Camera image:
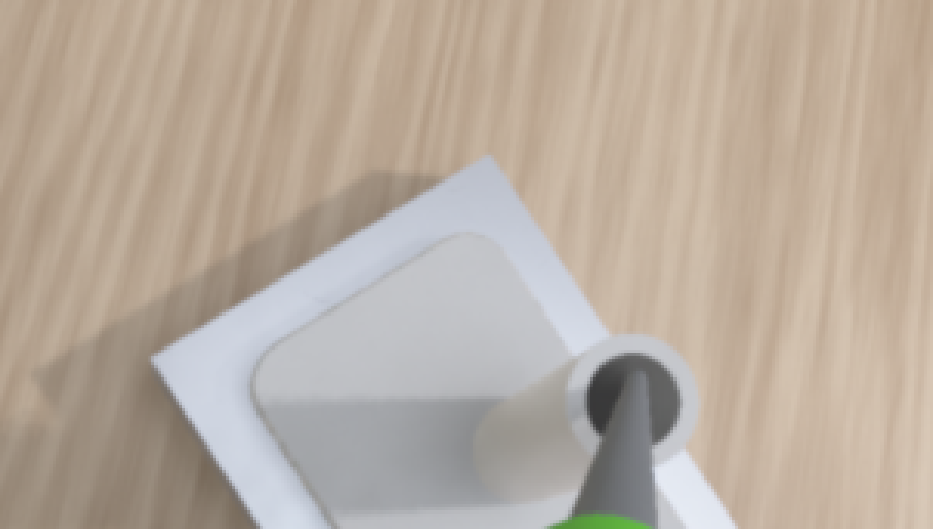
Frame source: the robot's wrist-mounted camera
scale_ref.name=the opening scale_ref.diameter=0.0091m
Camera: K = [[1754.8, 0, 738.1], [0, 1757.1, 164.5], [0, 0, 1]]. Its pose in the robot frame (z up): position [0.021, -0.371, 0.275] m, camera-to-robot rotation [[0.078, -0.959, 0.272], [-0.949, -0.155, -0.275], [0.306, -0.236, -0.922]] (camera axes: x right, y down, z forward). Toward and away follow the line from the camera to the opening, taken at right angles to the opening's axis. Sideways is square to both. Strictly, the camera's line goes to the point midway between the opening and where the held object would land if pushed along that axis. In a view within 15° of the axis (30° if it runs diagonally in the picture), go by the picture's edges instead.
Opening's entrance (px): (633, 401)
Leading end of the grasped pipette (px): (637, 379)
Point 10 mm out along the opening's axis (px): (662, 388)
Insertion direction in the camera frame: [-0.31, 0.24, 0.92]
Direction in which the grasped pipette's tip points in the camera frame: [0.00, -0.23, 0.97]
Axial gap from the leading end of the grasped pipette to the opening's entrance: 0.6 mm
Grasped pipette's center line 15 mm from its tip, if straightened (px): (682, 357)
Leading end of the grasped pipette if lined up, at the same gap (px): (635, 400)
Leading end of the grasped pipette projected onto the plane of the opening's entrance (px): (635, 380)
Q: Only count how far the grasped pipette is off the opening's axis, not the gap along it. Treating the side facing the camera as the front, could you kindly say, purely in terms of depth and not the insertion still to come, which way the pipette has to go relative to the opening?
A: Toward the front
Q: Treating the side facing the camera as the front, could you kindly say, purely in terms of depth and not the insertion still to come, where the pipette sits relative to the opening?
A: Behind it
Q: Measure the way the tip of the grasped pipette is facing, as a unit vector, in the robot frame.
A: [0.48, -0.23, -0.84]
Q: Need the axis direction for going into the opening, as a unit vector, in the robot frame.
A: [0.00, 0.00, -1.00]
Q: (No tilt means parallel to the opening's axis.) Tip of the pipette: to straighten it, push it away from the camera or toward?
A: Toward
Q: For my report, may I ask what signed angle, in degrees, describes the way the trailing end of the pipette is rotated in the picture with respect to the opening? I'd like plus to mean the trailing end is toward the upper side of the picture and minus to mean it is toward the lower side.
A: -17°
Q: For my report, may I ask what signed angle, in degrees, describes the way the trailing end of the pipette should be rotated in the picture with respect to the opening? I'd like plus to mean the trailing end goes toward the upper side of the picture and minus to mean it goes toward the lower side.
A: +17°
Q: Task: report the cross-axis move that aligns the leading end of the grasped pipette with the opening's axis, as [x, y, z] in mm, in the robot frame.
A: [-2.0, 0.0, 0.0]
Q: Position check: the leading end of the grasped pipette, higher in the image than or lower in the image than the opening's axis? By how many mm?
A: 1.7 mm higher
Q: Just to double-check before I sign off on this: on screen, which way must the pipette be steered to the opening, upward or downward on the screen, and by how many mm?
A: Downward, 1.7 mm
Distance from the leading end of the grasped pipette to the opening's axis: 2.0 mm
